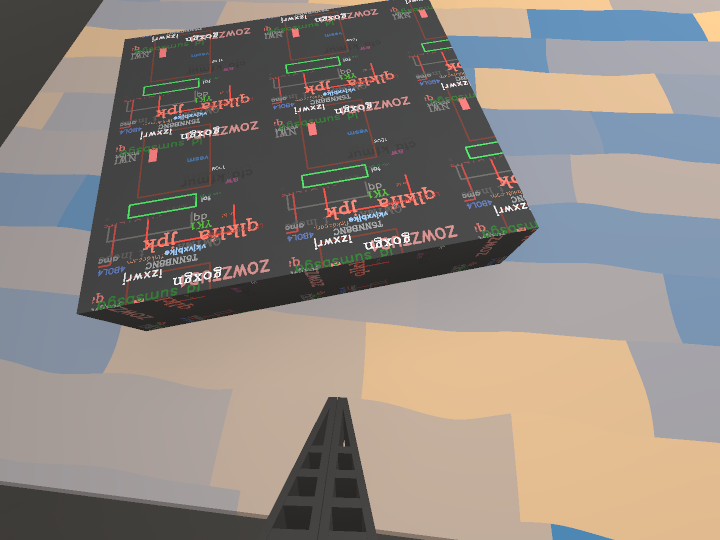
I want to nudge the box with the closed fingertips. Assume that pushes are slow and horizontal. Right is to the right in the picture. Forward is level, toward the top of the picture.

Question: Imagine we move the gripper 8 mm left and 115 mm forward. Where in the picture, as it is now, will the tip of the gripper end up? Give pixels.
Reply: (328, 144)

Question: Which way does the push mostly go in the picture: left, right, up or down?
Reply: up

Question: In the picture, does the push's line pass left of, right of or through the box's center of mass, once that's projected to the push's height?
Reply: Right of it

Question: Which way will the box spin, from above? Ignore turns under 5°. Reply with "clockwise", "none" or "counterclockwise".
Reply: counterclockwise

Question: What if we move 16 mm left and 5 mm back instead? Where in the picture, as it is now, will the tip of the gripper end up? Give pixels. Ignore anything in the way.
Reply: (287, 429)
